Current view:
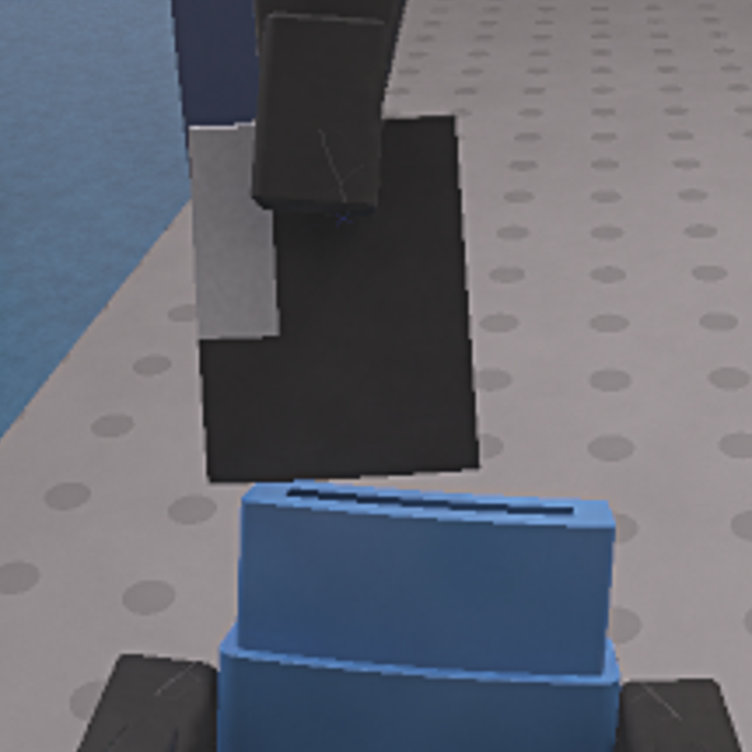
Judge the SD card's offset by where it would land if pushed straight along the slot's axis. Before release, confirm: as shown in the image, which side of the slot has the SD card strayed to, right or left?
Left

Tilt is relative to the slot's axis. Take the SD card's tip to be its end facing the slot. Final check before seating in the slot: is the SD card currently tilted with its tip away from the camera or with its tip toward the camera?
It is tilted with its tip 4° toward the camera.

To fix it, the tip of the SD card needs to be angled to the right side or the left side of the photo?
It needs to be angled to the left side.

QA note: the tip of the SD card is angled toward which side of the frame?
Right
